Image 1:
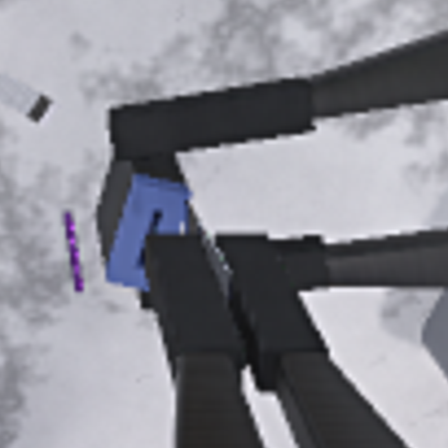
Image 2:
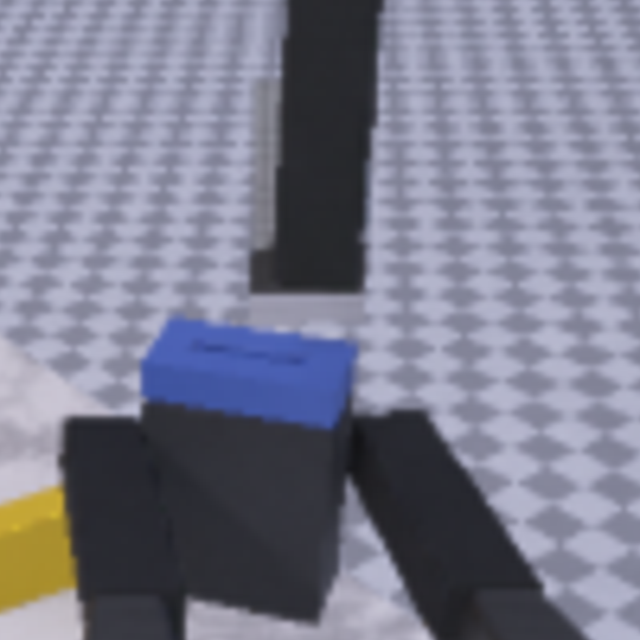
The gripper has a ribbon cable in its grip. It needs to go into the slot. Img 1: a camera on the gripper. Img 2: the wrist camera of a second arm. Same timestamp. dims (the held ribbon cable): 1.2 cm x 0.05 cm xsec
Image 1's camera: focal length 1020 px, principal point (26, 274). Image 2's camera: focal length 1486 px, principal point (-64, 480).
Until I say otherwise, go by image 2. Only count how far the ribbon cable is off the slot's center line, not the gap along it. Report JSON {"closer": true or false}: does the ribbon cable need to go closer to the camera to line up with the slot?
{"closer": false}
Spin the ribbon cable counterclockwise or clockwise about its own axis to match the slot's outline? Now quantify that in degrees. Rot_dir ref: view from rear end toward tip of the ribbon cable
clockwise, 16 degrees
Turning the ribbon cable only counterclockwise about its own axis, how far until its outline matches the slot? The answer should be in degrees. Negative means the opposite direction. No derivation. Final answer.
-16
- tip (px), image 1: (184, 227)
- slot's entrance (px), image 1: (148, 240)
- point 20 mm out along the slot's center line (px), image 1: (162, 286)
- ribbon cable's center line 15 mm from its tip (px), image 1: (205, 264)
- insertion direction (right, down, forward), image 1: [-0.02, -0.46, 0.89]
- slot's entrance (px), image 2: (249, 352)
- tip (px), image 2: (306, 323)
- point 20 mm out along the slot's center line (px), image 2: (255, 193)
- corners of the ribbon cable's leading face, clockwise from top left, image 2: (251, 323), (362, 320), (363, 323), (251, 325)
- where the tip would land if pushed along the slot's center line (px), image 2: (302, 379)
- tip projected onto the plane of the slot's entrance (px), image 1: (179, 212)
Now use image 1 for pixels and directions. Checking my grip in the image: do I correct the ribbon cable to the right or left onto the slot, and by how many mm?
Left, 7.4 mm
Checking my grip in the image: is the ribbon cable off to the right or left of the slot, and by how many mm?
Right, 7.4 mm
